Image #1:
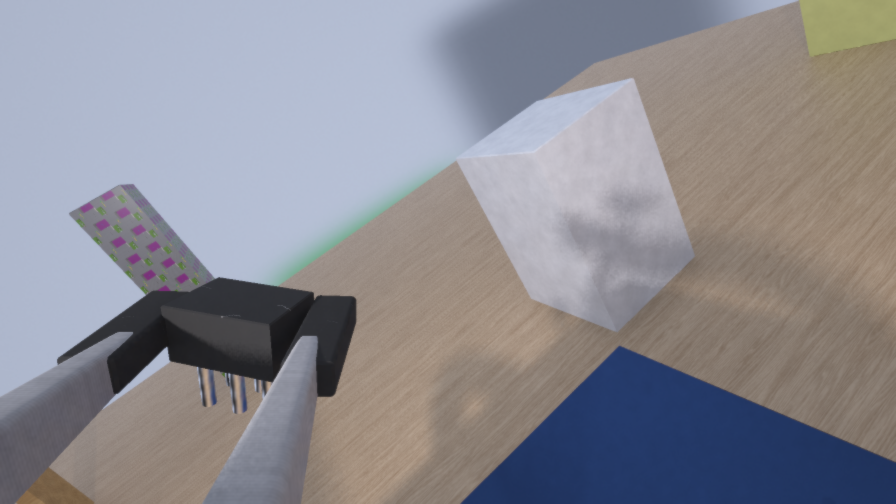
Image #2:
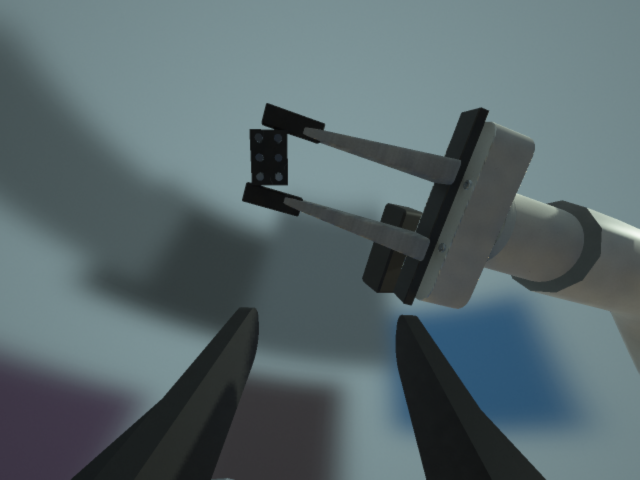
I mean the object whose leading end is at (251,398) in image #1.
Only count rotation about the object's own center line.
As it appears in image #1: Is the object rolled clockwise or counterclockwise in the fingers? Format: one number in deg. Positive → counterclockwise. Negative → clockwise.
-17
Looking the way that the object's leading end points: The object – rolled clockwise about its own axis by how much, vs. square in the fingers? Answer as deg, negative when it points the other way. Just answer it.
17
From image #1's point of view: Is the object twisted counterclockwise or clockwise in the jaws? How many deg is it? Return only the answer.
Clockwise, 17 deg
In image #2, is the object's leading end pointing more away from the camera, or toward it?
Toward
